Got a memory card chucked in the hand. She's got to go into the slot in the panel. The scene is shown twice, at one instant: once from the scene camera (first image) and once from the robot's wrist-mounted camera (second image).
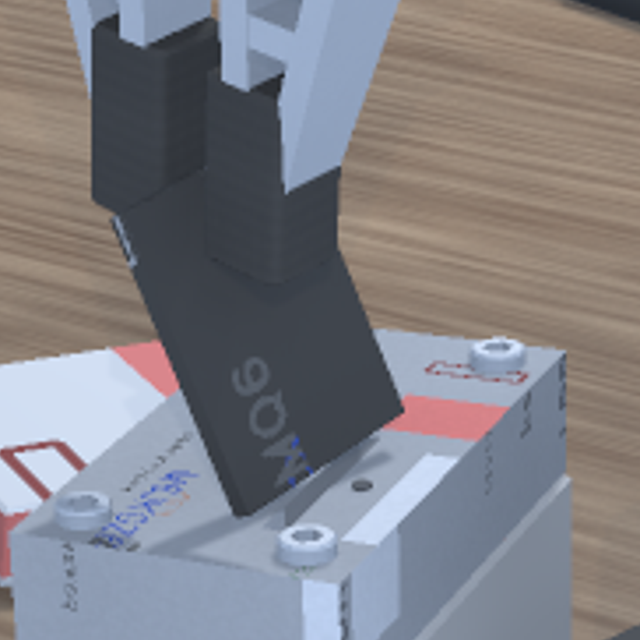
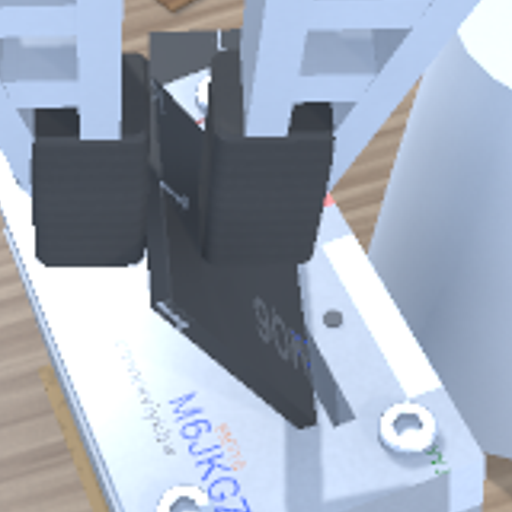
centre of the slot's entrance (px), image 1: (323, 481)
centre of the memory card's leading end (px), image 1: (321, 464)
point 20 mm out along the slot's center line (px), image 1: (317, 291)
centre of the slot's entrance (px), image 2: (297, 333)
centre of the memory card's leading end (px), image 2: (295, 324)
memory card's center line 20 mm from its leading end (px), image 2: (210, 243)
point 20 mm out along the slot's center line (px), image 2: (283, 217)
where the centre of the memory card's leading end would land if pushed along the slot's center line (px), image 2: (296, 334)
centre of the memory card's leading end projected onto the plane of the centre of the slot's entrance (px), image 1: (322, 482)

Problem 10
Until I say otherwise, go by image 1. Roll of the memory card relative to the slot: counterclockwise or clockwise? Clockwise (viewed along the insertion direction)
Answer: clockwise

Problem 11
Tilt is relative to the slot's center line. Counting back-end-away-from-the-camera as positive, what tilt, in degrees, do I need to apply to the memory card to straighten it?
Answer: -8.7 degrees

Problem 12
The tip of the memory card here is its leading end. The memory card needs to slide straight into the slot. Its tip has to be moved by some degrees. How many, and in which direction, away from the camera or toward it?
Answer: 8.7 degrees, away from the camera.

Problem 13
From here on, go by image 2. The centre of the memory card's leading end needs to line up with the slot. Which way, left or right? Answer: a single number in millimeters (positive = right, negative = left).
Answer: 0

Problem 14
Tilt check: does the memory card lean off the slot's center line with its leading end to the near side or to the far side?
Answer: far side

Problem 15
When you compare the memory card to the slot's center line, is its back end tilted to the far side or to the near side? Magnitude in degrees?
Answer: 7.1° to the near side
